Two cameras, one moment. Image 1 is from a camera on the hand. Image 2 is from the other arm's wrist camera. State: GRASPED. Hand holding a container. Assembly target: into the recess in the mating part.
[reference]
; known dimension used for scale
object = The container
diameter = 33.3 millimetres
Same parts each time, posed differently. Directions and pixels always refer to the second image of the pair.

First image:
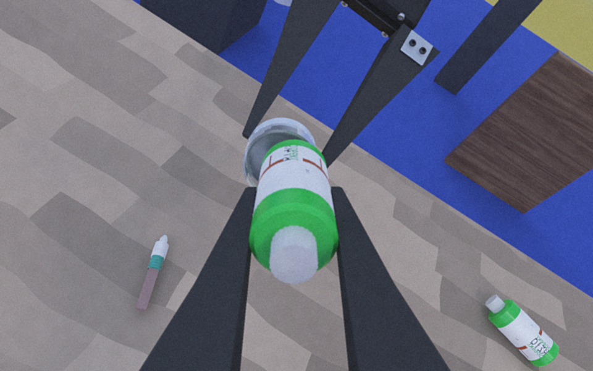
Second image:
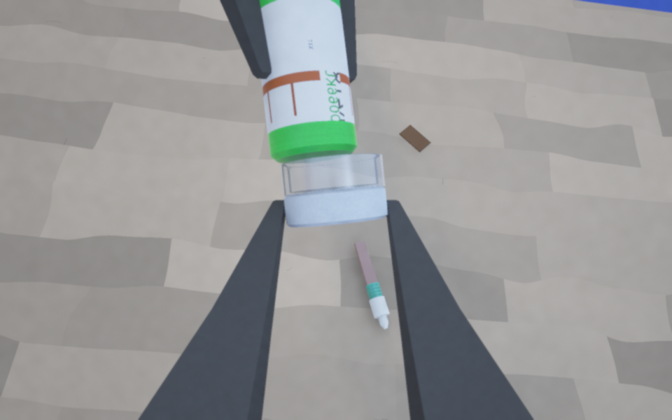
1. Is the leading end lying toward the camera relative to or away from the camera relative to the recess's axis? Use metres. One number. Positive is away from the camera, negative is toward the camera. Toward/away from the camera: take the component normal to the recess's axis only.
-0.003

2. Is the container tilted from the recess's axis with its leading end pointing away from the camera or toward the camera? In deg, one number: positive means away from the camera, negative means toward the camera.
-2

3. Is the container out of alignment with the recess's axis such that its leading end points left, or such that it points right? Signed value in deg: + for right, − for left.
+1

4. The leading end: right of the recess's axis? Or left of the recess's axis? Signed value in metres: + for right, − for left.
-0.006

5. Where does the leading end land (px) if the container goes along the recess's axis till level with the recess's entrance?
(315, 161)

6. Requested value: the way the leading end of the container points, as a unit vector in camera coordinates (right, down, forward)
[0.12, 0.99, -0.02]

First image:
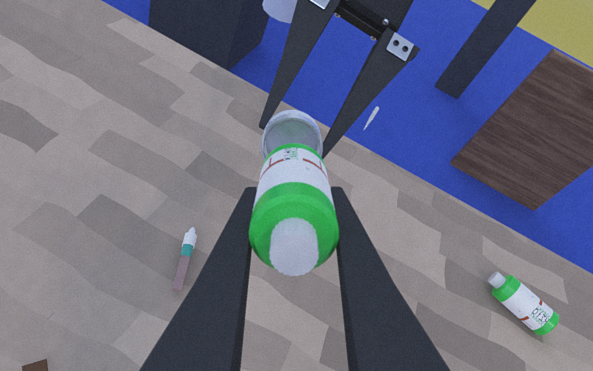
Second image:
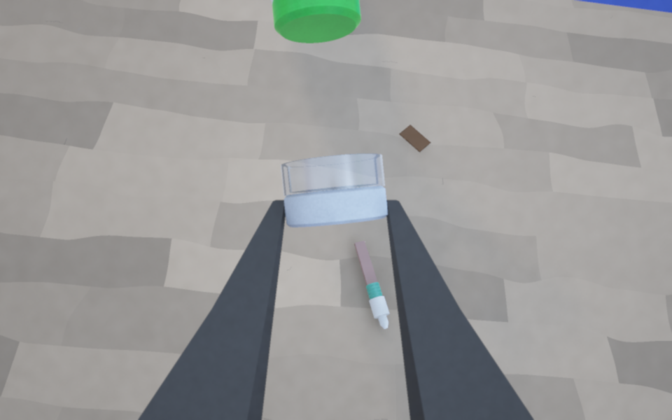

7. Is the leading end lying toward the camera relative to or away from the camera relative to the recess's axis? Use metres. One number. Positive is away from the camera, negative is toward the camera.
-0.002

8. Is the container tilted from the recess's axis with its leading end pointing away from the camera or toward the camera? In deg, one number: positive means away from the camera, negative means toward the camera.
0

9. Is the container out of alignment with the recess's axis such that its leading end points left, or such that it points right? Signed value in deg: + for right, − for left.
0

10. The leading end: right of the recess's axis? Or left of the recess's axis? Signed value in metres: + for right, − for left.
0.000

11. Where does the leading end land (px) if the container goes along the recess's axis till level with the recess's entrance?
(331, 160)

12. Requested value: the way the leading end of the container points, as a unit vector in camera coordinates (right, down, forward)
[0.10, 0.99, 0.02]

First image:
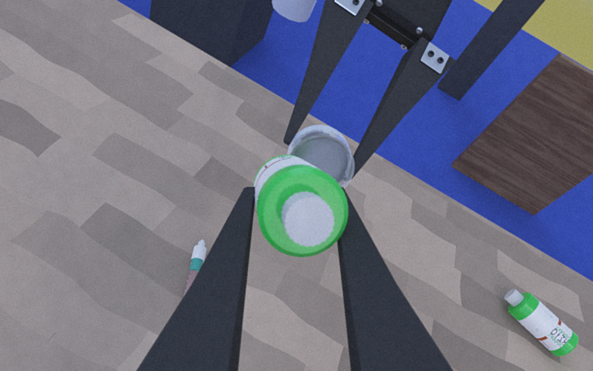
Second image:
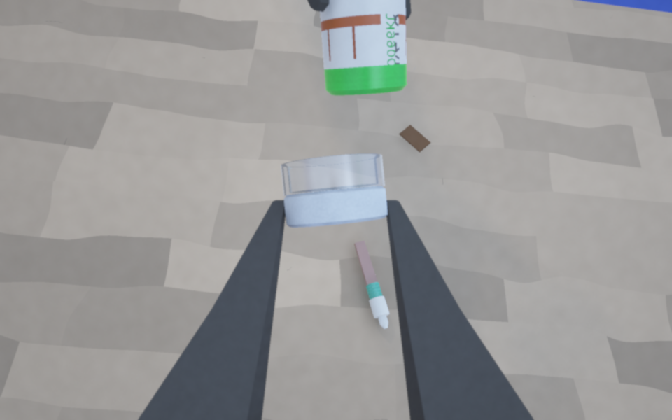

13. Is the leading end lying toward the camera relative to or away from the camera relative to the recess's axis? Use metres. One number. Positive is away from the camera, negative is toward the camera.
+0.011

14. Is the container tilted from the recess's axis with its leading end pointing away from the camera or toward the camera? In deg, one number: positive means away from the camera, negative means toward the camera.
+16

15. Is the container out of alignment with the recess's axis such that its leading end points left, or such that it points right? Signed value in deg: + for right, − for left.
-2

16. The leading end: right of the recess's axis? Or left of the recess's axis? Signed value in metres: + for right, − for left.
+0.017

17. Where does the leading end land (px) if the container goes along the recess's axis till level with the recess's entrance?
(372, 158)

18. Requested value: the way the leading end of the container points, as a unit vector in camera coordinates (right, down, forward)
[0.07, 0.95, 0.29]

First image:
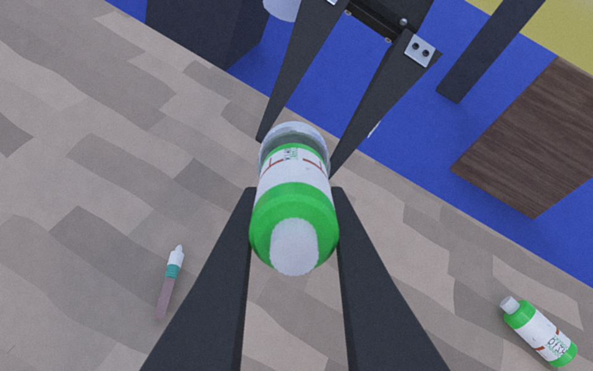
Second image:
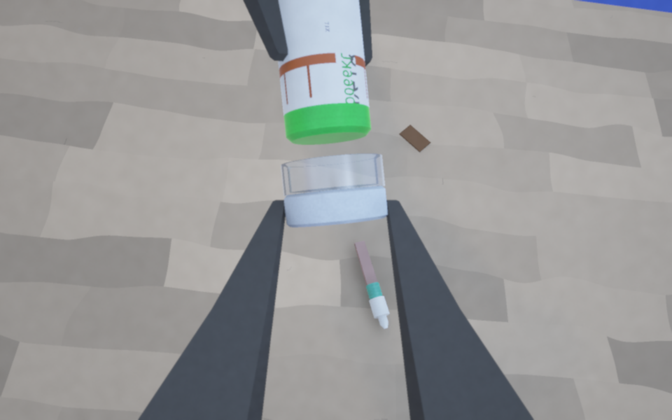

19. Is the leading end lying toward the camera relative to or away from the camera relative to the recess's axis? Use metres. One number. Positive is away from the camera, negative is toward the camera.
0.000

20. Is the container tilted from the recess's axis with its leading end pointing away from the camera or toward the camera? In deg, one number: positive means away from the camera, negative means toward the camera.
0

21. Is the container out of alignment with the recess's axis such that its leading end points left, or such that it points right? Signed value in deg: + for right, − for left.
0

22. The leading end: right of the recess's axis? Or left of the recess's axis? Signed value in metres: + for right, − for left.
0.000

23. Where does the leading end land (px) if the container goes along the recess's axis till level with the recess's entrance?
(331, 160)

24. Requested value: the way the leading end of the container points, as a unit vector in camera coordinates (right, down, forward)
[0.10, 0.99, 0.02]

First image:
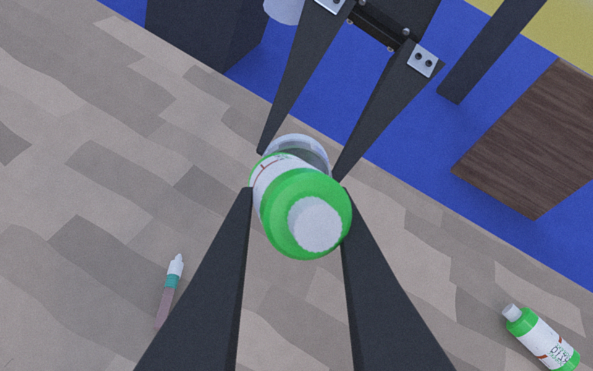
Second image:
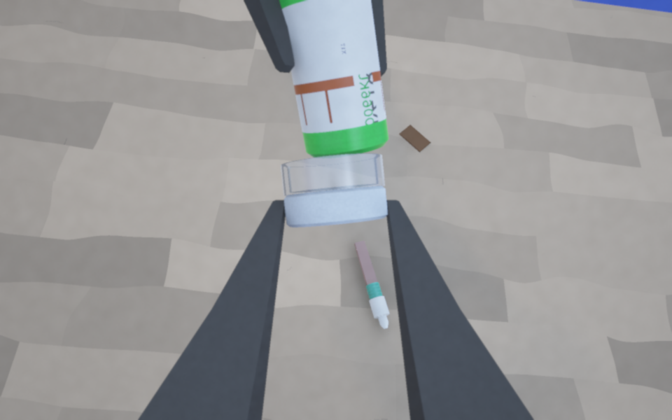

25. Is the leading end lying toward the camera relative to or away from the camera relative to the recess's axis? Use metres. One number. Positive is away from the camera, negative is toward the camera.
+0.004

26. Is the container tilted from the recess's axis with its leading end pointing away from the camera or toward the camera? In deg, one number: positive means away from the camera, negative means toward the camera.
+15

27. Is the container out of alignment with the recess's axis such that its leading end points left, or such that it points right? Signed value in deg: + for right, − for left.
+4

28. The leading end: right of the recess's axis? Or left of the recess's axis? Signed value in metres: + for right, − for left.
+0.007

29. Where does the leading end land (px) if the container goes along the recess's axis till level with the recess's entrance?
(348, 159)

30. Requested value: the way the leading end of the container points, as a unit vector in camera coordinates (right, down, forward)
[0.16, 0.95, 0.28]

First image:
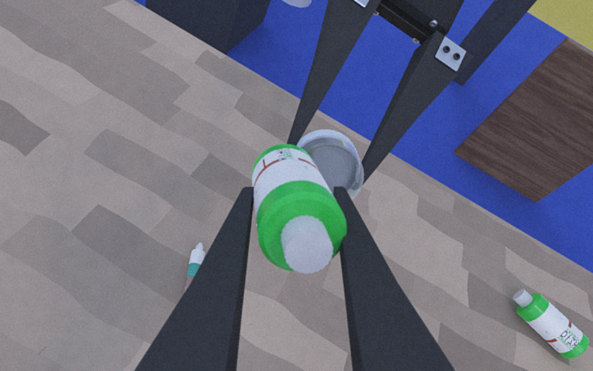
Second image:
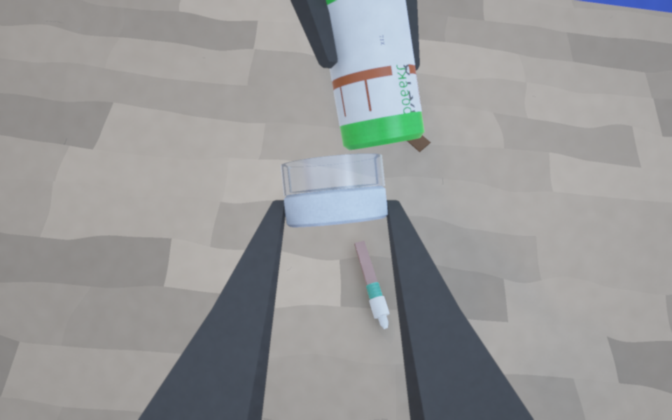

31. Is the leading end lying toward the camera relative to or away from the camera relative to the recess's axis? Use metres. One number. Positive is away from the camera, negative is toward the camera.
+0.010

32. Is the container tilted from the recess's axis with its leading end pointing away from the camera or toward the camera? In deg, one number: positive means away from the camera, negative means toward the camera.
+7

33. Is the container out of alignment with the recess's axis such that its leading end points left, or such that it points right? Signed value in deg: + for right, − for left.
+4

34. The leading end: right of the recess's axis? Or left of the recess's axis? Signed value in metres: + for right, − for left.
+0.022

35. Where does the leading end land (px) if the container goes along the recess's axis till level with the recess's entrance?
(385, 157)

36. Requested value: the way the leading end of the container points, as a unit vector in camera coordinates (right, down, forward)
[0.17, 0.97, 0.14]
